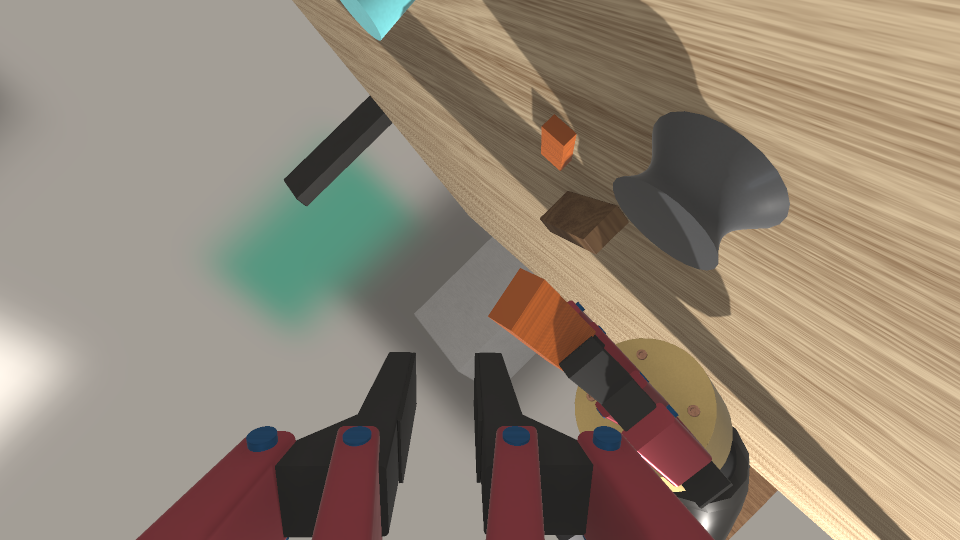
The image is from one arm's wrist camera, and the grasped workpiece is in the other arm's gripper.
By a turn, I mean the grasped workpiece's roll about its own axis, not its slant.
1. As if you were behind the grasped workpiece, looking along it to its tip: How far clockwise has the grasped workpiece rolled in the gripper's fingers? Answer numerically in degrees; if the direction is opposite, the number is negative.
19
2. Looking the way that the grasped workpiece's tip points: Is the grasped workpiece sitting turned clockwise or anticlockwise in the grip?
Clockwise
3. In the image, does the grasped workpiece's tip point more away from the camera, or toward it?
Toward
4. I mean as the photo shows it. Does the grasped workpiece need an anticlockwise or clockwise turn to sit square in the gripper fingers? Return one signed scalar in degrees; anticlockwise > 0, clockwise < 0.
-19
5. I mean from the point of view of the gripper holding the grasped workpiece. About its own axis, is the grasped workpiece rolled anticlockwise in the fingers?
No
